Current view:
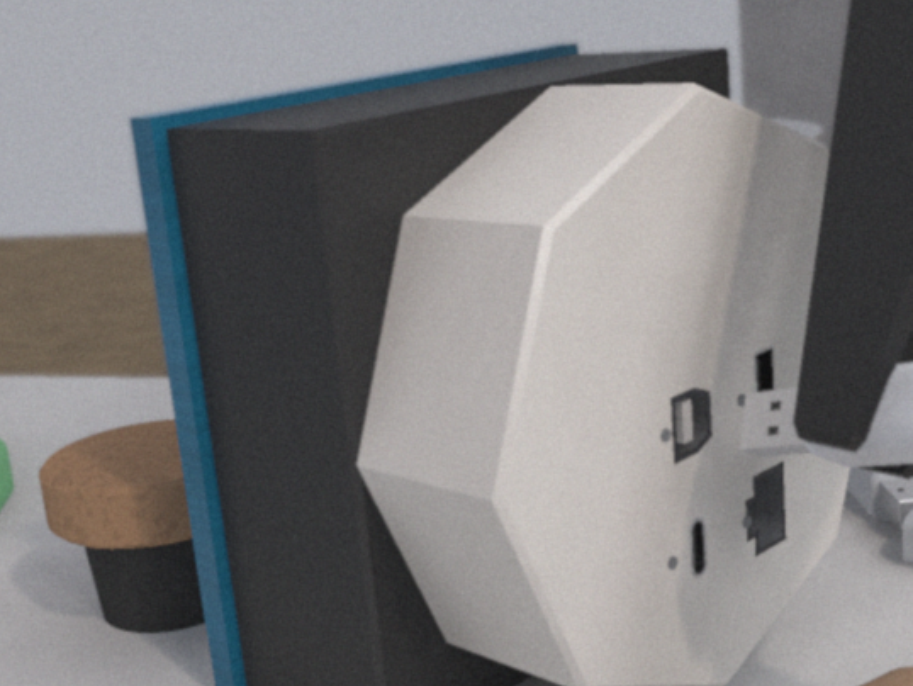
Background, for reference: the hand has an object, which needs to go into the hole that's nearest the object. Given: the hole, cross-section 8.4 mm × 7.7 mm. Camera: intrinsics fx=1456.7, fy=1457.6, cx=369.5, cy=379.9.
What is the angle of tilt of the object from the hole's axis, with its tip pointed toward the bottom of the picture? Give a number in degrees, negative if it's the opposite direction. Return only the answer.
+12
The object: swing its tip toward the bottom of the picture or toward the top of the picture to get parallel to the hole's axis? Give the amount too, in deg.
Up, 12°
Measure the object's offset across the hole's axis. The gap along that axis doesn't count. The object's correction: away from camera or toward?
Away from the camera.
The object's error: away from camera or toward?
Toward the camera.
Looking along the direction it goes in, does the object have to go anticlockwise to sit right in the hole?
Yes
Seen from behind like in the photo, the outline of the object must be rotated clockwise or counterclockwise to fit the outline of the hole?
counterclockwise
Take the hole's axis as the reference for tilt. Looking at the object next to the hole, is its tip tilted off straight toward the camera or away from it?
Its tip is tilted off away from the camera.
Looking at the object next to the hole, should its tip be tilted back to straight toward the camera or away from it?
Its tip should be tilted back toward the camera.
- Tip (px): (758, 428)
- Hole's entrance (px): (691, 422)
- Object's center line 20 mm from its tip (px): (881, 416)
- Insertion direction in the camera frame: [-0.67, -0.13, 0.73]
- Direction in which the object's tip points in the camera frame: [-0.58, 0.10, 0.81]
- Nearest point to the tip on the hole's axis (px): (769, 436)
